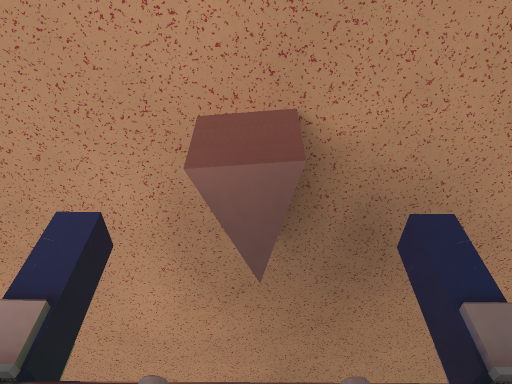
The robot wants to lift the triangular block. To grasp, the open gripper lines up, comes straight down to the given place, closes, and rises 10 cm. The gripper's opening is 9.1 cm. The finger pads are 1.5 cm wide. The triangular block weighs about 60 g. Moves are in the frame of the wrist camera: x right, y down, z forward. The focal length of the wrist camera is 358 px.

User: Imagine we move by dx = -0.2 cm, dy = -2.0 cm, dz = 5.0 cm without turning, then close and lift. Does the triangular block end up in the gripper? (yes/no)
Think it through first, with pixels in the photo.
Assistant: Open fingertips: (150, 172) and (351, 173)
Their height above the table: 1.8 cm
Way in: clear.
The fingers overlap it by 2.2 cm from their tips.
Width at the pads: 3.6 cm
Once gripped, the pads press on it about 15° from head-on.
Weight: about 60 g
Center of mass: (251, 182), 0.4 cm horizontally from the middle of where it's gripped
The pads can hold that.
Answer: yes
